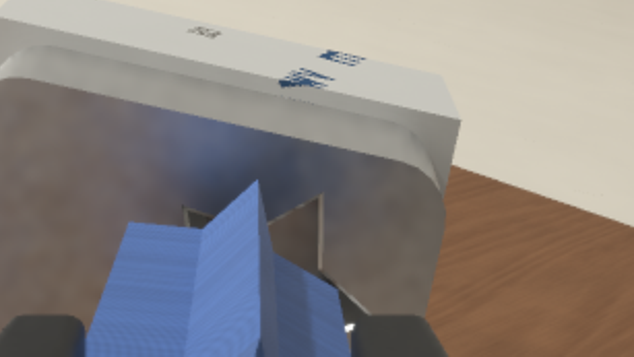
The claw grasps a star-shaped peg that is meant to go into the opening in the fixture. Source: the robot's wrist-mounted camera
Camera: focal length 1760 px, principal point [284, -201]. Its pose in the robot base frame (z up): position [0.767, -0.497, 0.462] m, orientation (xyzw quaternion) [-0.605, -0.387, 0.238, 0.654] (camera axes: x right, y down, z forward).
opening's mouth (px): [261, 294]
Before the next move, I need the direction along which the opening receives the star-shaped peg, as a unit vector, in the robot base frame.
[-0.79, 0.61, 0.00]
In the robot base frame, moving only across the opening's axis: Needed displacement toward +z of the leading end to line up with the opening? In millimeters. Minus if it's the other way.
-4.2
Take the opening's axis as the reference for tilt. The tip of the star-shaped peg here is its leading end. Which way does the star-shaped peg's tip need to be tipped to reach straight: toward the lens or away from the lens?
Toward the lens, by 5°.
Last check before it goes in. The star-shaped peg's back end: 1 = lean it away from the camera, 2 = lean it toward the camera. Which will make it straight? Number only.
1
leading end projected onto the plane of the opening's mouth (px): [226, 254]
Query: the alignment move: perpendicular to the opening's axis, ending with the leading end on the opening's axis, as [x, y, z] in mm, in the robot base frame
[3.3, 4.3, -4.2]
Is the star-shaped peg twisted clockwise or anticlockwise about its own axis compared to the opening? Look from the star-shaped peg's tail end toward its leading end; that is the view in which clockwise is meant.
anticlockwise
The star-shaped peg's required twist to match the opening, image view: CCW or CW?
CW
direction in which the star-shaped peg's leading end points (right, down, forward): [-0.02, 0.05, 1.00]
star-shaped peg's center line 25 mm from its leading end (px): [218, 341]
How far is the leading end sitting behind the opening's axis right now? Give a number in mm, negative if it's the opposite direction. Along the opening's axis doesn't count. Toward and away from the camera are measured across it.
-4.8
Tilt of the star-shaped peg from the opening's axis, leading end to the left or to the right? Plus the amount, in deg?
left, 1°
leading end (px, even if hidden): [222, 287]
